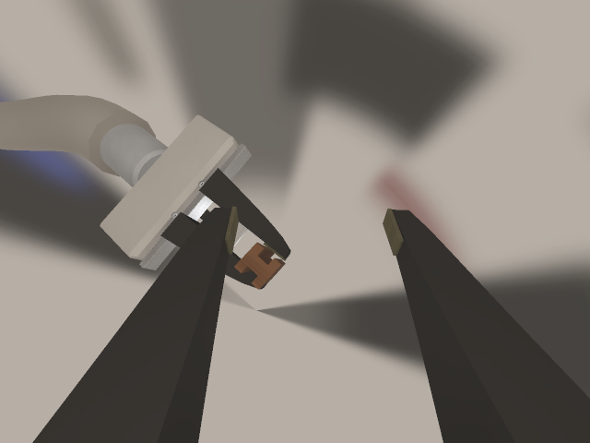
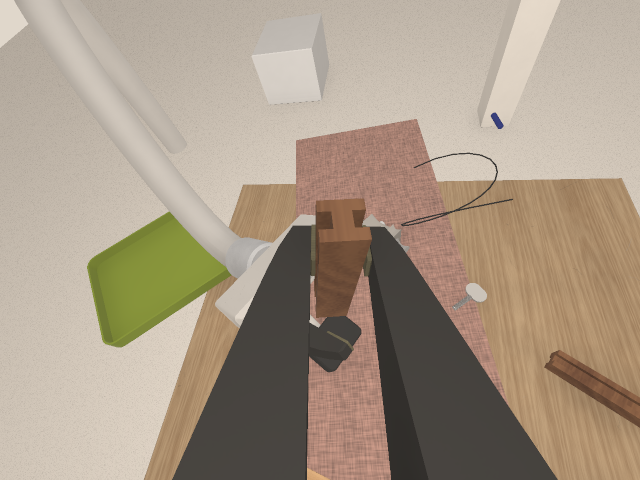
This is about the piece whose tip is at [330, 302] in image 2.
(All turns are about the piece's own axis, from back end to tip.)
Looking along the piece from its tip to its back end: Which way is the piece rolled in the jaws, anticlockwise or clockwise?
clockwise
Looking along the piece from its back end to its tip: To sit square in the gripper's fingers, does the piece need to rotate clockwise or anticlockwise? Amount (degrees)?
clockwise, 5°
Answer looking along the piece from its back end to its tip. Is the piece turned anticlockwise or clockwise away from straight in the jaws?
anticlockwise
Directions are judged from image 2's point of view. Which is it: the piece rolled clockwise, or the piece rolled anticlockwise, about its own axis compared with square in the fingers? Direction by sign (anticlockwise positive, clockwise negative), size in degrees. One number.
+5
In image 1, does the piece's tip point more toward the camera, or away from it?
toward
